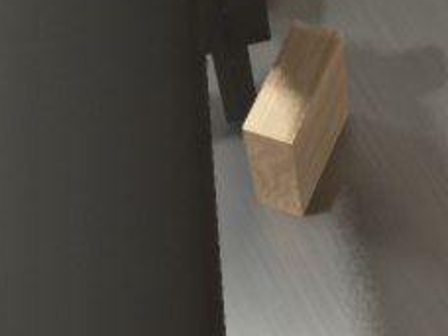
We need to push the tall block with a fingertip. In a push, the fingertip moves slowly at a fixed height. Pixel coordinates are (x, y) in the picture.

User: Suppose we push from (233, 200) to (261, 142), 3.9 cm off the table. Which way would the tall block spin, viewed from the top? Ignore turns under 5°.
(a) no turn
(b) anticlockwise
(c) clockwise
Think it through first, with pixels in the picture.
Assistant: In the picture, it goes mostly up.
The center of mass is at (298, 120). Projected to the push's height, it's at (298, 114).
The push's line passes left of the center of mass.
Pushing up, left of the center of mass, turns it clockwise.
Answer: c
